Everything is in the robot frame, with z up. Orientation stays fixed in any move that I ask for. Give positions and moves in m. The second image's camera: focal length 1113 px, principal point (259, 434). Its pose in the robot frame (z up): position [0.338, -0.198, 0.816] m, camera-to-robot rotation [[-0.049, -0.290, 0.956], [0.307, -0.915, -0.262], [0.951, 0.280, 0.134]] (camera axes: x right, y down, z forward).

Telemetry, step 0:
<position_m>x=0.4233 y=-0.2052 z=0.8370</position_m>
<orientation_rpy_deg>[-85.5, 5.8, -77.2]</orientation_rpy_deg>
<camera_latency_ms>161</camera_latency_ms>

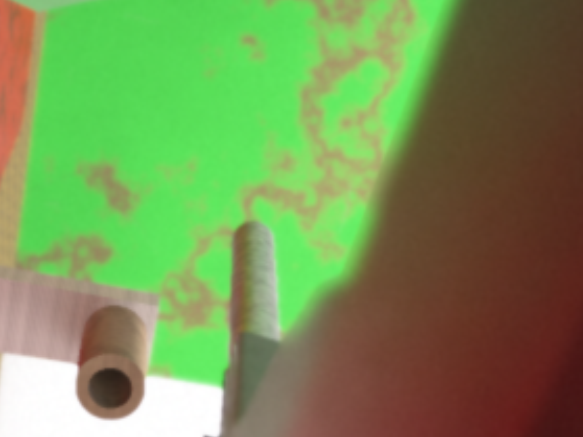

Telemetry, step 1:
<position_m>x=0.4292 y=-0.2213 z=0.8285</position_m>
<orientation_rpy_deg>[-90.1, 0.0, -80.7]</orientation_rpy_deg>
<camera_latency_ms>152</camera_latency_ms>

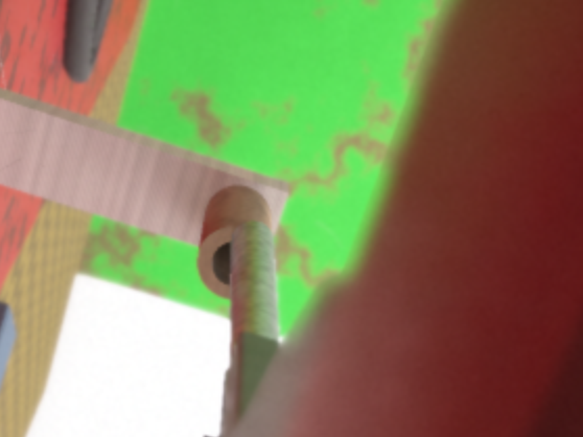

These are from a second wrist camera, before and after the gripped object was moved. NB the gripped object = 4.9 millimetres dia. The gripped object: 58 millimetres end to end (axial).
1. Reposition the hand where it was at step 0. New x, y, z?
x=0.4233 y=-0.2052 z=0.8370
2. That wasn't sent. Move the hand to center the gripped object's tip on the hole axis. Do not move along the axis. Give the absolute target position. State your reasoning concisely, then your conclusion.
Now at x=0.4292 y=-0.2213 z=0.8285
Move by x=0.0006 y=-0.0037 z=-0.0010
x: 0.4292 + 0.0006 = 0.4298
y: -0.2213 - 0.0037 = -0.2250
z: 0.8285 - 0.0010 = 0.8275
So: x=0.4298 y=-0.2250 z=0.8275
